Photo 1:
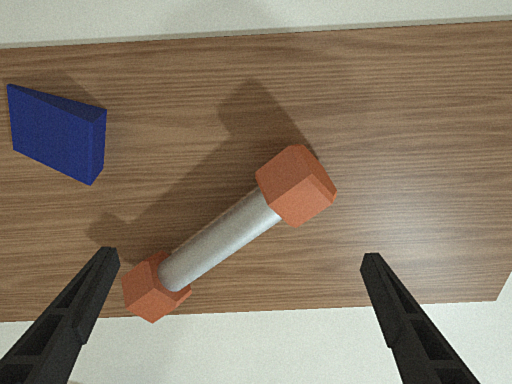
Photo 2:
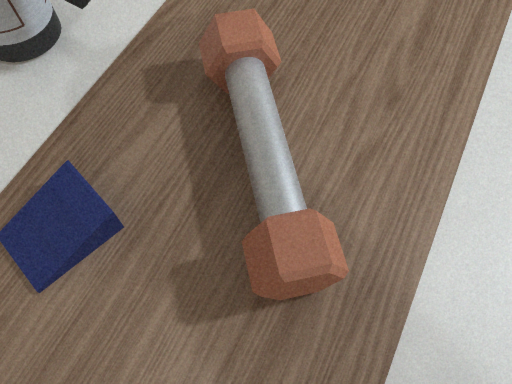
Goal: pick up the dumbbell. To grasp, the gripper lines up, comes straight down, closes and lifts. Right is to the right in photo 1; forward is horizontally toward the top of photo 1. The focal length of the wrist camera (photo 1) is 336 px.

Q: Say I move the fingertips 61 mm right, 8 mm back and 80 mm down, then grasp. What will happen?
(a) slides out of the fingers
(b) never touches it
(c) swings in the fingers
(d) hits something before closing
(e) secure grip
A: d
